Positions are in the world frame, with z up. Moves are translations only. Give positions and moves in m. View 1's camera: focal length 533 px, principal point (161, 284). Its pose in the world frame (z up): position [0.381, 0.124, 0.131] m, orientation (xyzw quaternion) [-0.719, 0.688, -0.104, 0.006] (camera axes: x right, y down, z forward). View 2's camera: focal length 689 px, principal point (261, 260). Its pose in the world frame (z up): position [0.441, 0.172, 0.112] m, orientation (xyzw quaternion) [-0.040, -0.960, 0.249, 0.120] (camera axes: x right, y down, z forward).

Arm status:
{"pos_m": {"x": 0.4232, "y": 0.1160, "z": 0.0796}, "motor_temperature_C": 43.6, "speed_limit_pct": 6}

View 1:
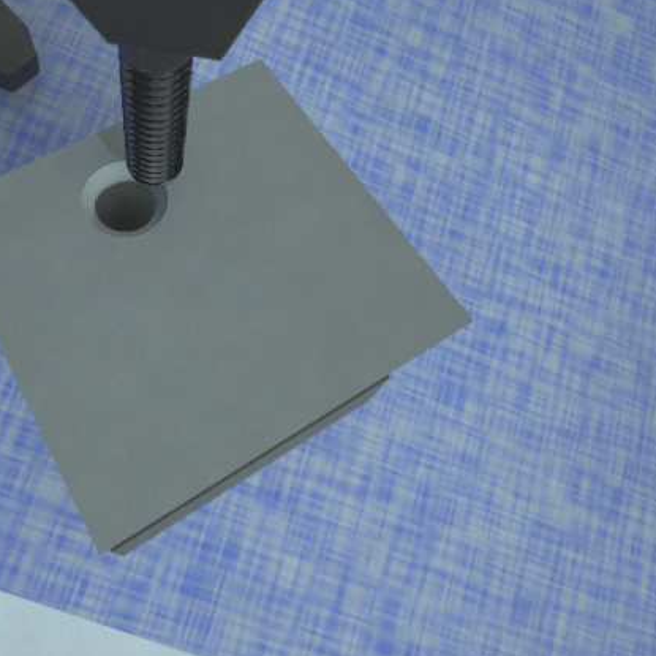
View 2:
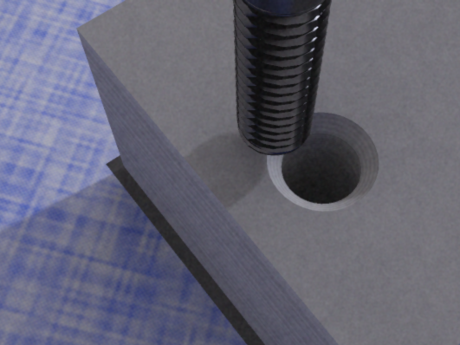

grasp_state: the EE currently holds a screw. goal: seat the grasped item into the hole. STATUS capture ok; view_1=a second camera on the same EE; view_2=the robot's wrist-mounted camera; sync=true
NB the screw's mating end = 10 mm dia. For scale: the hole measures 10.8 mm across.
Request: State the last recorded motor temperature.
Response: 43.6 C
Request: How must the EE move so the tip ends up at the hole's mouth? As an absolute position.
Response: {"x": 0.4170, "y": 0.1207, "z": 0.0784}
